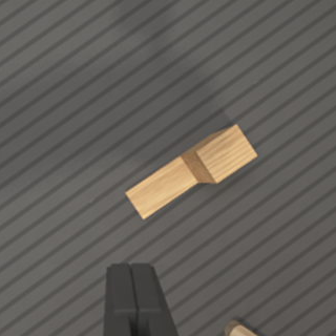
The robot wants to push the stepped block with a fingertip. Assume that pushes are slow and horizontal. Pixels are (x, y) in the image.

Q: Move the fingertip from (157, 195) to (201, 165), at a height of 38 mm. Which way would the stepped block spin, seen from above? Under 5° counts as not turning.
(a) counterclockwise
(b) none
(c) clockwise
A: b
